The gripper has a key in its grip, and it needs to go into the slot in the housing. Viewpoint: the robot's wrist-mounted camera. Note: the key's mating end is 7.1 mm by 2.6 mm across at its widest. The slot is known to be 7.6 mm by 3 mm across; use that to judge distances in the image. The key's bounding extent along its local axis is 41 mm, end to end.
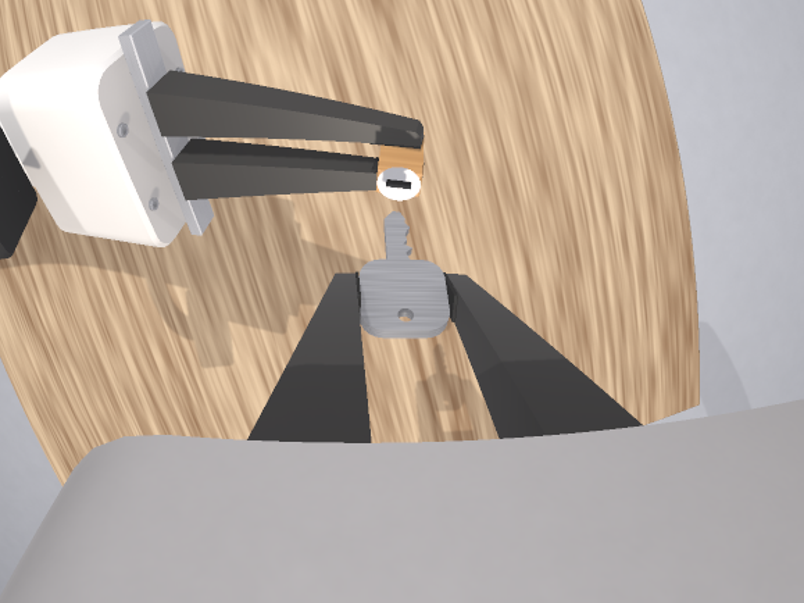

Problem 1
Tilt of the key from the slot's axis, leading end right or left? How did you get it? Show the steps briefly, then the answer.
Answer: Leading end at (395, 214)
30 mm back along its center line: (403, 296)
If it were straight, that would be at (387, 295)
The difference has a component of 15.9 px right
At about 3.91 px/mm, that's 15.9 / 3.91 = 4.1 mm
Its tail end leans asin(4.1 / 30) = 8° that way, so its leading end points left
Answer: left
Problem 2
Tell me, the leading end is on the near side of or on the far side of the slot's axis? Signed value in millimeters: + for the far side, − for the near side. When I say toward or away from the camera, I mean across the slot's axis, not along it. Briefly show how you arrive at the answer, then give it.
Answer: Leading end at (395, 214), slot at (398, 184)
Gap along the axis ≈ 9.2 mm
Pushed straight in, it lands at (397, 194)
Its miss has a component of 9.9 px to the far side
Scale that way ≈ 2.5 px/mm
Offset = 9.9 / 2.5 = 4.0 mm
Answer: 4.0
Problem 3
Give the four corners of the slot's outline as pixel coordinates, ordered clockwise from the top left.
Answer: (386, 178), (411, 181), (410, 189), (385, 186)
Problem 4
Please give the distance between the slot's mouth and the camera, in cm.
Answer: 15.8 cm
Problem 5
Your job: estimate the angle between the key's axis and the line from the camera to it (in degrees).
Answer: 44°
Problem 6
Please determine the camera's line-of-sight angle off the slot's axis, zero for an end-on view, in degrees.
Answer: 40°
